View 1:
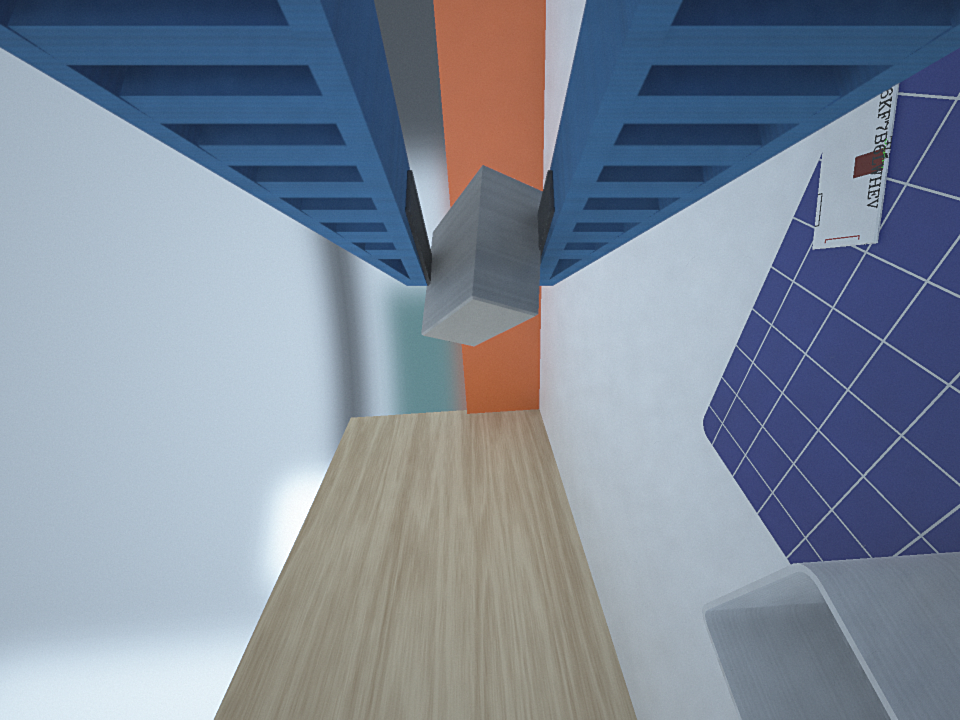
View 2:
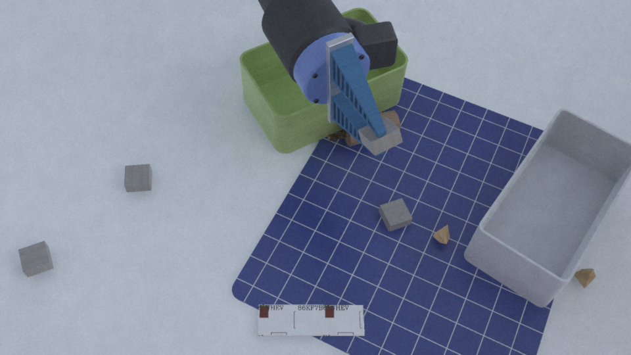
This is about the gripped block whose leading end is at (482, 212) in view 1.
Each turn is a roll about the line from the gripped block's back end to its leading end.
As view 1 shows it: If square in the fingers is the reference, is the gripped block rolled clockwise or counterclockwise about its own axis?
clockwise
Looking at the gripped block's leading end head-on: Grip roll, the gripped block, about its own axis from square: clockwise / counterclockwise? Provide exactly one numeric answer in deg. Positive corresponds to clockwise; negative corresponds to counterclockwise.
-27
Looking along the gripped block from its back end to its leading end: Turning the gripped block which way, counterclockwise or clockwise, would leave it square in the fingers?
counterclockwise
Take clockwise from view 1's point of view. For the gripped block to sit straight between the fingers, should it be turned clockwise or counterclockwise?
counterclockwise
